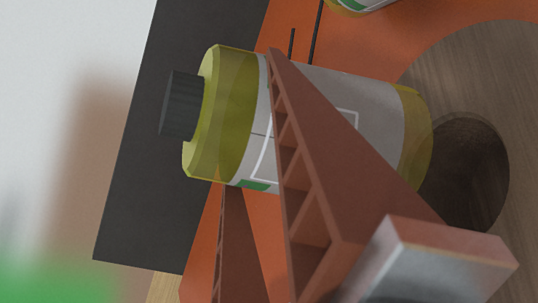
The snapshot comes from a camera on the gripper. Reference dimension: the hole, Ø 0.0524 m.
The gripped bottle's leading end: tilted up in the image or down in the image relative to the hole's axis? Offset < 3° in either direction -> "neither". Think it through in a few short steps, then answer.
Leading end at [393, 151]
50 mm back along its center line: [272, 125]
If it were straight, that would be at [276, 123]
The difference has a component of 3.1 px down in the image
At about 2.62 px/mm, that's 3.1 / 2.62 = 1.2 mm
Its rear end leans asin(1.2 / 50) = 1° that way, so its leading end points up in the image
Final answer: neither
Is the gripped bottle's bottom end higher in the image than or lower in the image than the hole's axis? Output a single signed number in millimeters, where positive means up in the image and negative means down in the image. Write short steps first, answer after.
Leading end at [393, 151], hole at [447, 179]
Gap along the axis ≈ 24.9 mm
Pushed straight in, it lands at [448, 164]
Its miss has a component of 15.2 px up in the image
Scale that way ≈ 2.49 px/mm
Offset = 15.2 / 2.49 = 6.1 mm
Final answer: 6.1
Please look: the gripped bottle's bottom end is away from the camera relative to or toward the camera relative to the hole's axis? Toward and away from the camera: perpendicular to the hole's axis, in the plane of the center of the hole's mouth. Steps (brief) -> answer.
Leading end at [393, 151], hole at [447, 179]
Gap along the axis ≈ 24.9 mm
Pushed straight in, it lands at [448, 164]
Its miss has a component of 2.7 px away from the camera
Scale that way ≈ 1.86 px/mm
Offset = 2.7 / 1.86 = 1.5 mm
Final answer: away
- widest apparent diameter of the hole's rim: 132 px
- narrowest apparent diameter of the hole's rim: 99 px
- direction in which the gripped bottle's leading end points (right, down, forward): [0.98, 0.20, 0.08]
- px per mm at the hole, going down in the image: 2.5
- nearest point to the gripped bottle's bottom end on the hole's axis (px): [392, 166]
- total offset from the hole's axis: 6.3 mm
